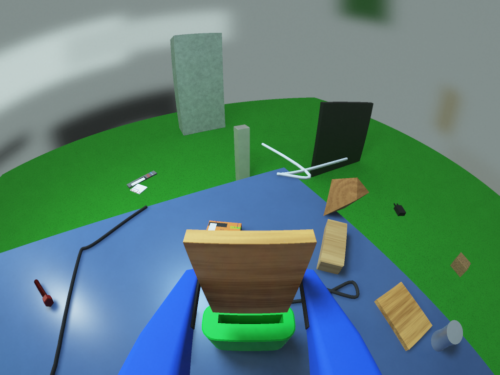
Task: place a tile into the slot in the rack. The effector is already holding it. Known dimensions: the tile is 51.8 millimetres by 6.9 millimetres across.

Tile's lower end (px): [250, 309]
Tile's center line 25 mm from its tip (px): [250, 295]
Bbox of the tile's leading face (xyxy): [212, 303, 287, 312]
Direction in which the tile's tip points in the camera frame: [0.00, 0.81, 0.59]

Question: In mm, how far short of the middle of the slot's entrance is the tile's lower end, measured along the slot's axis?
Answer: Can't tell exactly from this far: roughly 24 to 43 mm. A closer look would help.
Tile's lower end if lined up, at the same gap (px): [250, 309]
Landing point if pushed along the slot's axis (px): [250, 319]
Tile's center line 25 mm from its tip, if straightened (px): [250, 295]

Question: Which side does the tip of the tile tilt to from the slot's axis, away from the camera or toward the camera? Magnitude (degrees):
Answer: 0°

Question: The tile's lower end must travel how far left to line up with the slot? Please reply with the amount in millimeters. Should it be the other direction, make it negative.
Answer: -0.5

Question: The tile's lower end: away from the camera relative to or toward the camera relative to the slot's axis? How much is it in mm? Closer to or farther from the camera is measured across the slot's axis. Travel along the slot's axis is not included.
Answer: Toward, 0.3 mm
